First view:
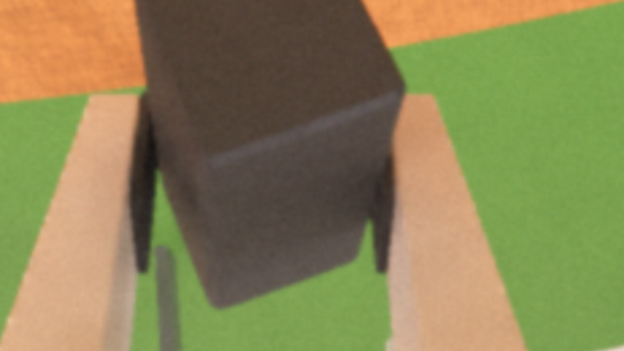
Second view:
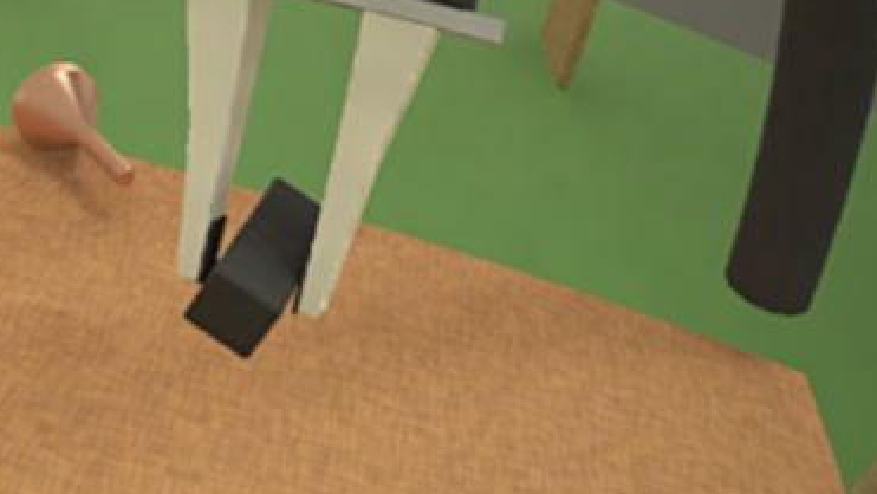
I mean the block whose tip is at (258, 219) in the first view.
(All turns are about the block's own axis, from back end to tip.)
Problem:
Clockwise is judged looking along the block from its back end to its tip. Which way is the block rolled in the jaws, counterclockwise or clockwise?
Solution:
Counterclockwise
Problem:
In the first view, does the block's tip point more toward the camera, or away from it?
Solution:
Away
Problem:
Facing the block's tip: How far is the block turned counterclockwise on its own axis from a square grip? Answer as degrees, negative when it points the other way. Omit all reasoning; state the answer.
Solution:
-22
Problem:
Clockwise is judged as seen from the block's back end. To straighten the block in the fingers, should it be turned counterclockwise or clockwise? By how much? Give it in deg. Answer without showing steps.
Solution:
Clockwise, 22°
